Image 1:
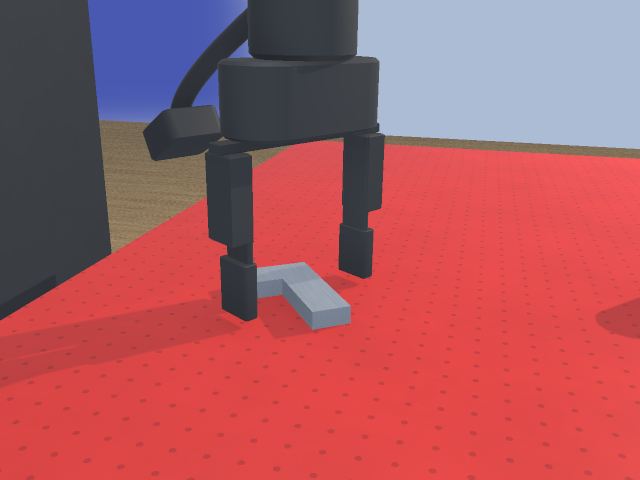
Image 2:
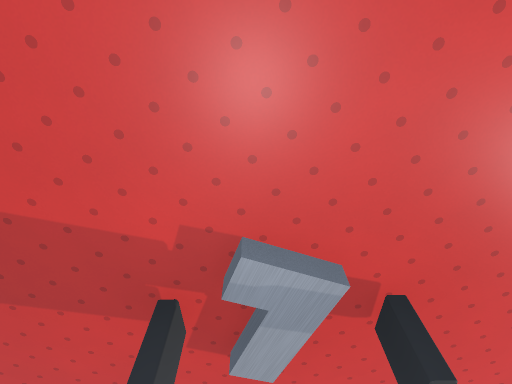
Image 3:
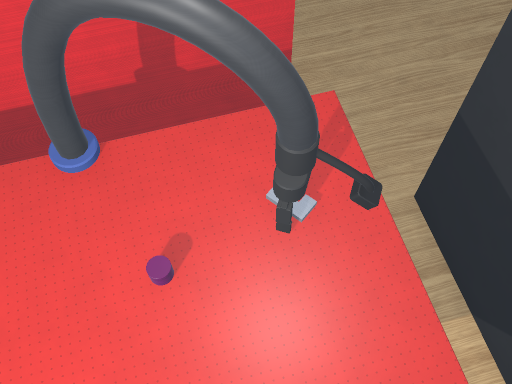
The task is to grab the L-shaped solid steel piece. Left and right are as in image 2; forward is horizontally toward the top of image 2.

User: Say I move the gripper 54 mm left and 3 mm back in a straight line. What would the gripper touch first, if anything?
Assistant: The L-shaped solid steel piece
